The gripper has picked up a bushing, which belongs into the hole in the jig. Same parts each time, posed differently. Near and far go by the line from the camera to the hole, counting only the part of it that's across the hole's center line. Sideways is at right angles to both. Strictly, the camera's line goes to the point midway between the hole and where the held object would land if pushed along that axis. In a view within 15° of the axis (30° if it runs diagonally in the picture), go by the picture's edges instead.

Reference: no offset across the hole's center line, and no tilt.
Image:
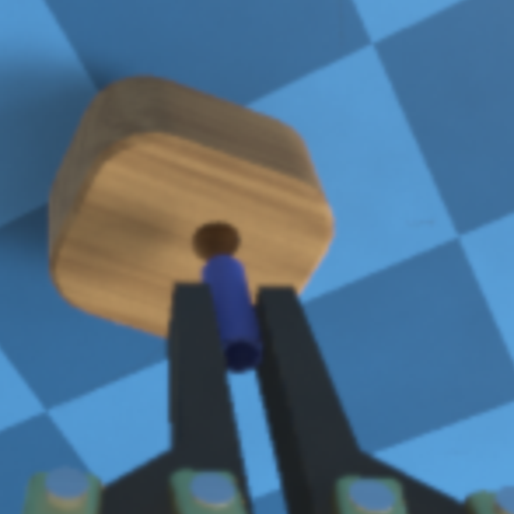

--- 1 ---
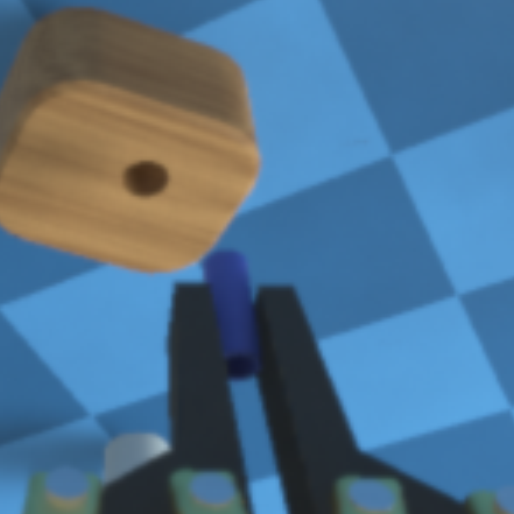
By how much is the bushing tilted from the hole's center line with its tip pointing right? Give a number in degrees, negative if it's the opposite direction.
0.4
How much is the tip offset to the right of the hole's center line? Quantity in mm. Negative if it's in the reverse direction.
10.4
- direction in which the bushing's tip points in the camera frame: [0.05, -0.71, 0.70]
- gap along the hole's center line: 18.9 mm

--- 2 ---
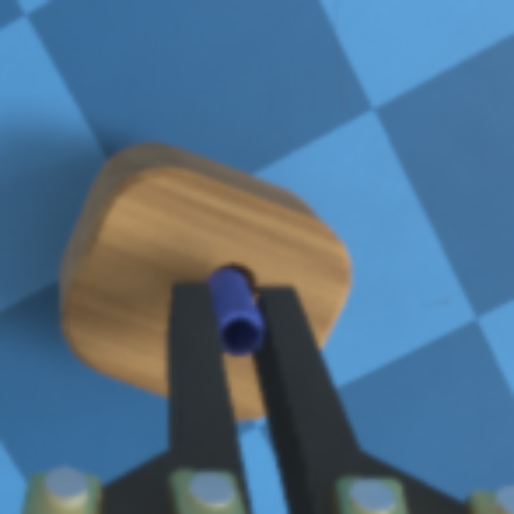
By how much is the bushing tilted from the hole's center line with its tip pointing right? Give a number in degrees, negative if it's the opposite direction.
2.4
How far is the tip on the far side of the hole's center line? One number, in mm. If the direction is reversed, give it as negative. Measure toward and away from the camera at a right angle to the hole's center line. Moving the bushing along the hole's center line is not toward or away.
-0.7
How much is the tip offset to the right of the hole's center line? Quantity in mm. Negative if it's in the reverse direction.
-1.1
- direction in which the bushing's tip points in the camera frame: [0.09, -0.29, 0.95]
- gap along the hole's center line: 1.8 mm

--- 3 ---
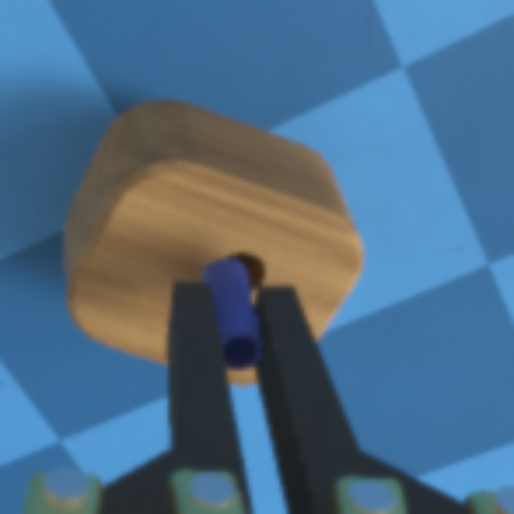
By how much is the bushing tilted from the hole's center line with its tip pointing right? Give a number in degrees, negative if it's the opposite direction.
0.3
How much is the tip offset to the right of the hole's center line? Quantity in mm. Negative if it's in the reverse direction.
-2.3
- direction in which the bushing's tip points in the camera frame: [0.07, -0.52, 0.85]
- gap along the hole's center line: 0.4 mm

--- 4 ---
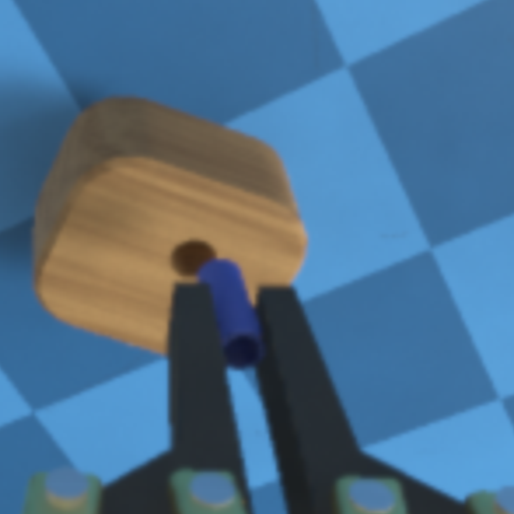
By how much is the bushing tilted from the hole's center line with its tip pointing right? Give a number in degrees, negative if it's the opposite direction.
-2.9
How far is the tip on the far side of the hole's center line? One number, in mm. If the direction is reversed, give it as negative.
-4.8
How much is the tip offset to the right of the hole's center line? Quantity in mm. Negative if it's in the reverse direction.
3.3
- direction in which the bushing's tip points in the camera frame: [0.02, -0.50, 0.86]
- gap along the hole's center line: 12.3 mm

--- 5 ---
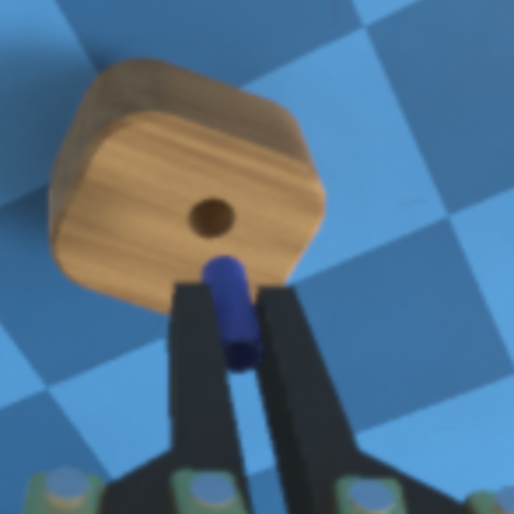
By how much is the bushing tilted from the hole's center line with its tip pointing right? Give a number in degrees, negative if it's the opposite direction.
0.2
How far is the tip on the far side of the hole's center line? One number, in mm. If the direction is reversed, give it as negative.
0.1
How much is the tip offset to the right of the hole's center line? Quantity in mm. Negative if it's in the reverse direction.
0.0
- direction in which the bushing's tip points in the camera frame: [0.05, -0.57, 0.82]
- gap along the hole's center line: 15.2 mm

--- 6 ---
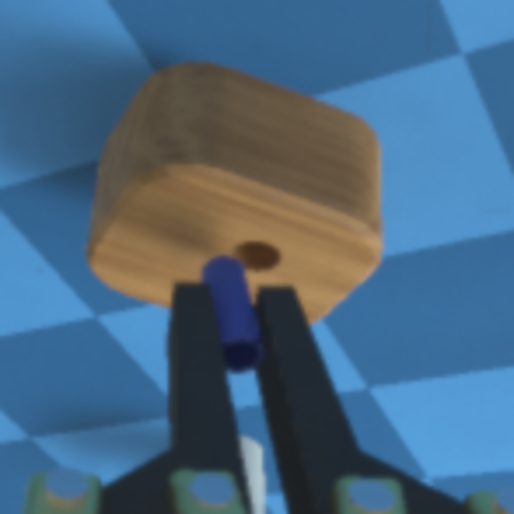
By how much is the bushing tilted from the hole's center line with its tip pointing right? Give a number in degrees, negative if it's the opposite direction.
-9.4
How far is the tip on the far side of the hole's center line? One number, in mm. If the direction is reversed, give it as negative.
-0.9
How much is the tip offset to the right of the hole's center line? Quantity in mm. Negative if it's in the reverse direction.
-4.5
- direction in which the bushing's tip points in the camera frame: [0.04, -0.57, 0.82]
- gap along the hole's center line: 4.1 mm

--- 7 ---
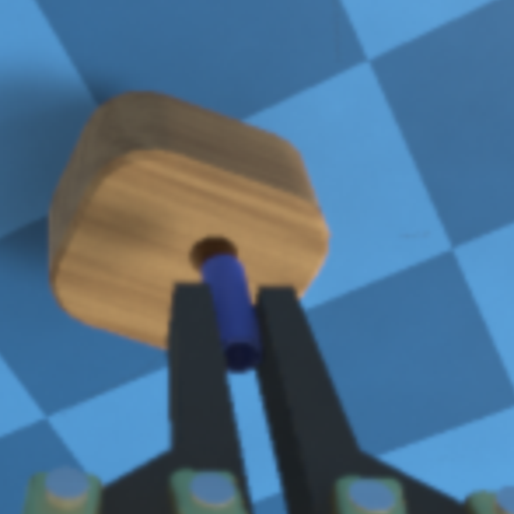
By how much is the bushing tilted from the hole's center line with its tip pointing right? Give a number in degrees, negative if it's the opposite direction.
0.0
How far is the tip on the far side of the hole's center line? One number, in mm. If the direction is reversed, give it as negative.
-3.3
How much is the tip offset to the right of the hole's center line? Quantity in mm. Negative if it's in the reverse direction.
0.8
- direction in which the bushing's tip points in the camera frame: [0.04, -0.57, 0.82]
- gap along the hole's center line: 9.8 mm
